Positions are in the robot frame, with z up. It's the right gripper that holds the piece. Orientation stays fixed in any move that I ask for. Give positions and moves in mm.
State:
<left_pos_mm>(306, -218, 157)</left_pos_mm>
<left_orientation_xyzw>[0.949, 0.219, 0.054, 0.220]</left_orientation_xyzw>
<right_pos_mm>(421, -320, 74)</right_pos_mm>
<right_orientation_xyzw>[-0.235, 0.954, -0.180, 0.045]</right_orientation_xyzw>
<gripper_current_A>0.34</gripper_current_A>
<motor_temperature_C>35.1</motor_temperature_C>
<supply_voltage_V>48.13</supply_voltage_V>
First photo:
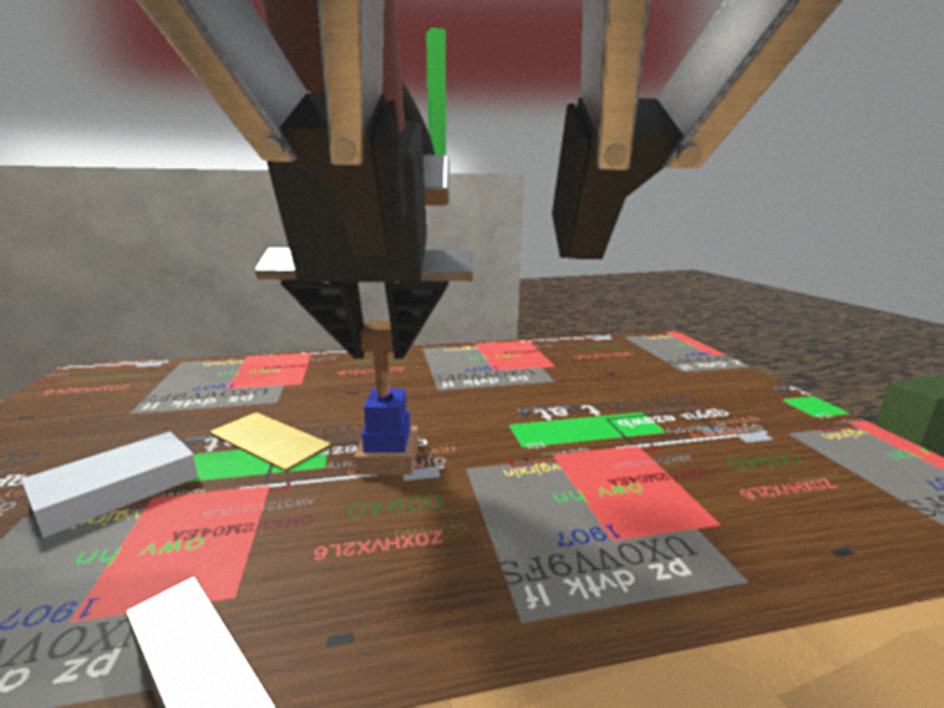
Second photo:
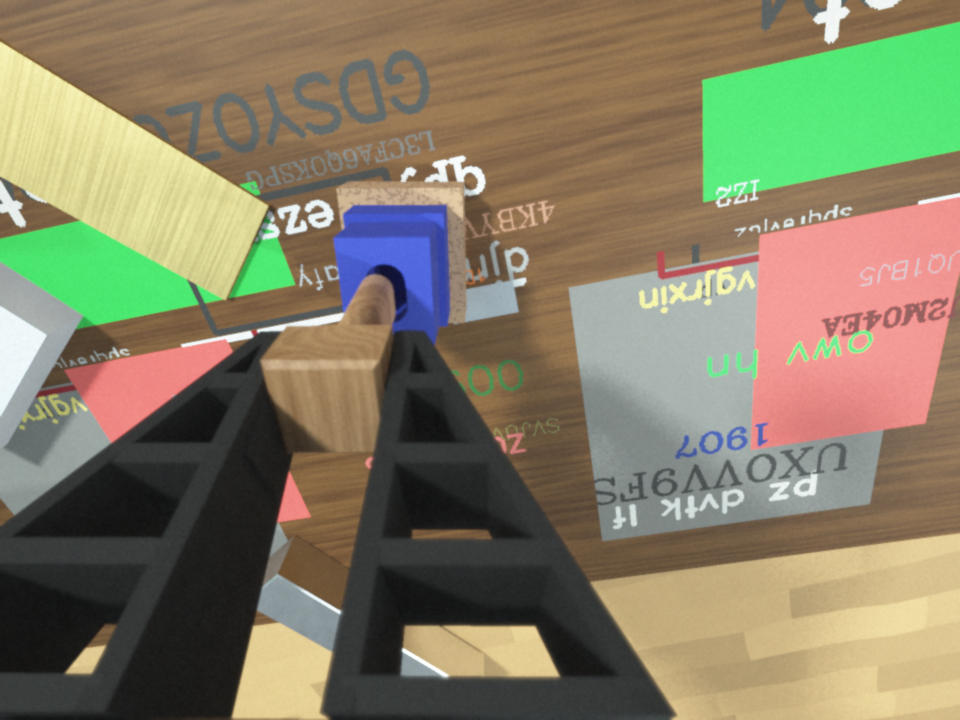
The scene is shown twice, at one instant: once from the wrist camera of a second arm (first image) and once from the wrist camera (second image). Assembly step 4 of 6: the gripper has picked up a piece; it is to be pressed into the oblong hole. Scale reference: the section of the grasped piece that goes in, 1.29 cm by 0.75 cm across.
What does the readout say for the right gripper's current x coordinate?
421 mm
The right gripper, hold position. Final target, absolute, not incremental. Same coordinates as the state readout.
(421, -320, 74)
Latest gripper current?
0.34 A
